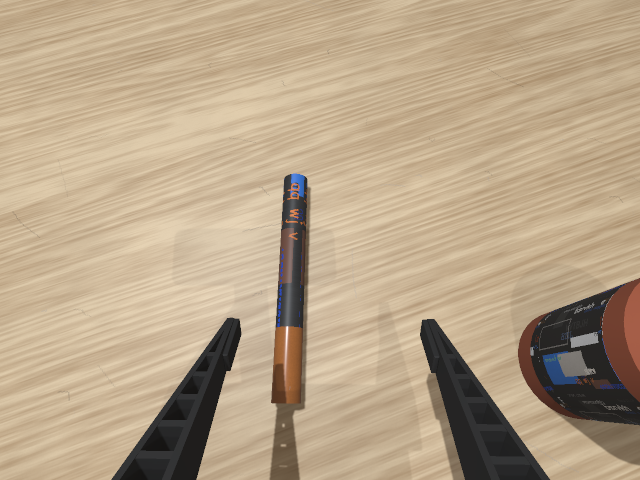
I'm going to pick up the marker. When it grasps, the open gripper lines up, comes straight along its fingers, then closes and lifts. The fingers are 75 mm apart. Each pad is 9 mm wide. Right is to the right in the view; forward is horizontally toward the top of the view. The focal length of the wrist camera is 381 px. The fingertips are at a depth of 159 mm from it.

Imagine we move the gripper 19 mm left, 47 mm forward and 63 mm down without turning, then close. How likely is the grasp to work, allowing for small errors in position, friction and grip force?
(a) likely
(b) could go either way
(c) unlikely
a

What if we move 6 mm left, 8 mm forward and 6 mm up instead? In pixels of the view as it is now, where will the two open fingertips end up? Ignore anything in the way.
[225, 304] and [407, 305]

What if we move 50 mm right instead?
[360, 325] and [543, 326]

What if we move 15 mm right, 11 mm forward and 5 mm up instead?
[277, 296] and [458, 297]
